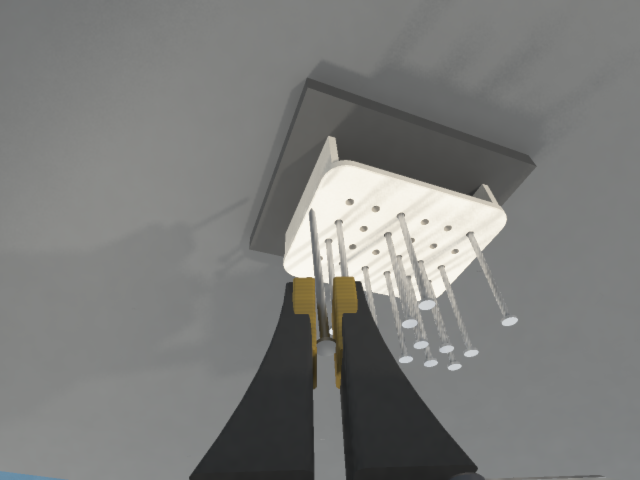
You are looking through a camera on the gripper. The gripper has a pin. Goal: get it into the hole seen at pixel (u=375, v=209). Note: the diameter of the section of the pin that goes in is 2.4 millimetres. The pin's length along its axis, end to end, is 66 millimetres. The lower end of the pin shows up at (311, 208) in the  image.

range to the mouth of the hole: 15.9 cm
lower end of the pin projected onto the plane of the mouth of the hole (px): (310, 198)
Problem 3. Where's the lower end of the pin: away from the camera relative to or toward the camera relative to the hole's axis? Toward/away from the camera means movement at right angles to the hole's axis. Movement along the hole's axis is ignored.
toward
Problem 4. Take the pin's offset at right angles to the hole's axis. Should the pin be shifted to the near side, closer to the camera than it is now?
No
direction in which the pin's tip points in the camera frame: [-0.07, -0.55, 0.83]
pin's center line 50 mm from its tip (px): (321, 300)
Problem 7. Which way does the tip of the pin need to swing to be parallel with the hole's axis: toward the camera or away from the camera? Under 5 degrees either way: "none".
toward
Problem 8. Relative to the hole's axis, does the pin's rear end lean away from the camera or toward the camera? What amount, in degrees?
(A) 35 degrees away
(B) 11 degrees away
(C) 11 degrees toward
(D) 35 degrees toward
C
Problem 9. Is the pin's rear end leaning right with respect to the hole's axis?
yes
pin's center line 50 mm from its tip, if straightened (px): (318, 325)
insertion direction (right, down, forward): [-0.05, -0.71, 0.71]
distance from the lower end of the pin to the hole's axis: 26 mm
